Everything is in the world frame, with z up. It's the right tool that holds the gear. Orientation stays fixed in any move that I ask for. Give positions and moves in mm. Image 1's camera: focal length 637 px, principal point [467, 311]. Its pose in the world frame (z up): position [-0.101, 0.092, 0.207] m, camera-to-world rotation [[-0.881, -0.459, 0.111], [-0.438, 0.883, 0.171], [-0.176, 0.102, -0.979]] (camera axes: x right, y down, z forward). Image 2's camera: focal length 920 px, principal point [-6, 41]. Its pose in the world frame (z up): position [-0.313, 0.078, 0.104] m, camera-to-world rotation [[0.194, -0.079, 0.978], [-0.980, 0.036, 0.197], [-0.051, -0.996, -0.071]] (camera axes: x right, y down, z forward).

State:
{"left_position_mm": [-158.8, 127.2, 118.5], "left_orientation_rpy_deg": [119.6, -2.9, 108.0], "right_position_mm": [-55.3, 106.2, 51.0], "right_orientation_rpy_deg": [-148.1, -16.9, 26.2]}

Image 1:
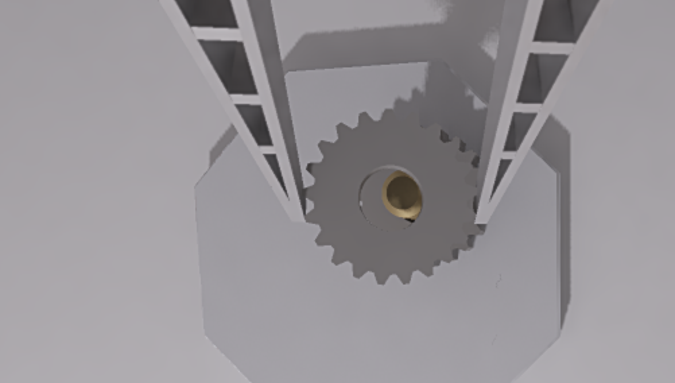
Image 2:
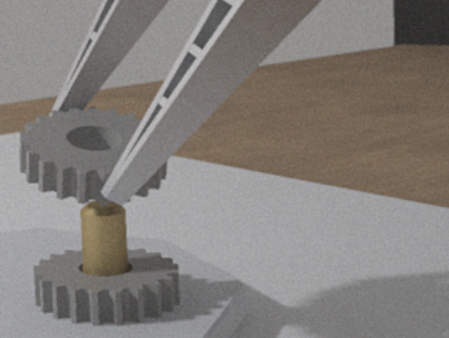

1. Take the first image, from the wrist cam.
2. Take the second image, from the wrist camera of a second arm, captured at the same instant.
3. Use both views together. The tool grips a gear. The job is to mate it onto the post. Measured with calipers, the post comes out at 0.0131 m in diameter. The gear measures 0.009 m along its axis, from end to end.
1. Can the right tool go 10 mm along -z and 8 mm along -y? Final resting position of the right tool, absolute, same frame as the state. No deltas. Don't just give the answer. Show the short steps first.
Now at [-55.3, 106.2, 51.0]
Move by [0.0, -8.0, -10.0]
x: -55.3 + 0.0 = -55.3
y: 106.2 - 8.0 = 98.2
z: 51.0 - 10.0 = 41.0
Answer: [-55.3, 98.2, 41.0]
